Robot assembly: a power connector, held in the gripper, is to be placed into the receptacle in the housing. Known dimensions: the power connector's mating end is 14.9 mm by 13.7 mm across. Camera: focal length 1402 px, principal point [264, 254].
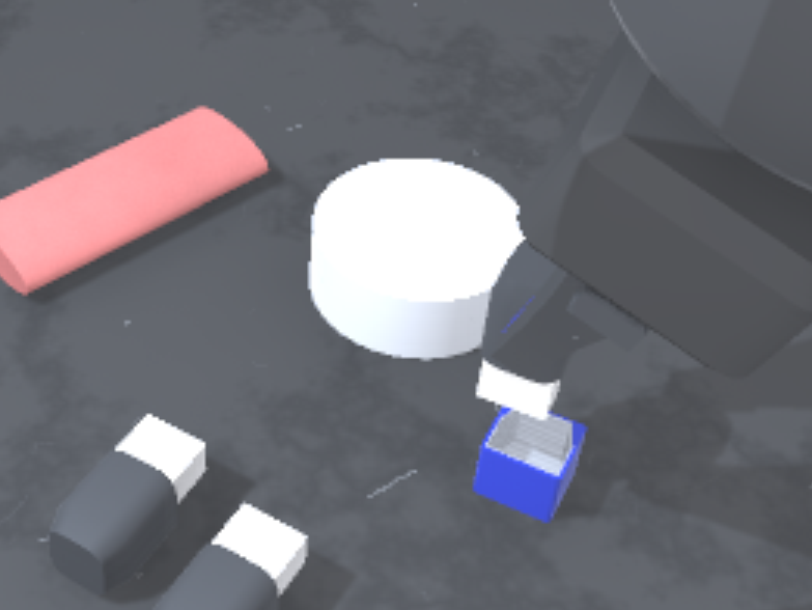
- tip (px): [520, 386]
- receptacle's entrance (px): [534, 436]
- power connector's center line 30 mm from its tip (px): [543, 284]
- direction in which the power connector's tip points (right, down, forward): [-0.02, 0.73, 0.68]
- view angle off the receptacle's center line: 41°
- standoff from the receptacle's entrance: 10.4 mm
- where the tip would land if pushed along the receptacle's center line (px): [513, 419]
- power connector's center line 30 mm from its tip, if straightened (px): [543, 284]
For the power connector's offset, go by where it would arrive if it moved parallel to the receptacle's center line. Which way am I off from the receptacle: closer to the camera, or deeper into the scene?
Deeper into the scene.
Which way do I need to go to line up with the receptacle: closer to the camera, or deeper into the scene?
Closer to the camera.
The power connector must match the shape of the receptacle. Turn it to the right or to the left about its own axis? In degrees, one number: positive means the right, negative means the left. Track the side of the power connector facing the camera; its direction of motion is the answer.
-2
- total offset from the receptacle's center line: 6.1 mm
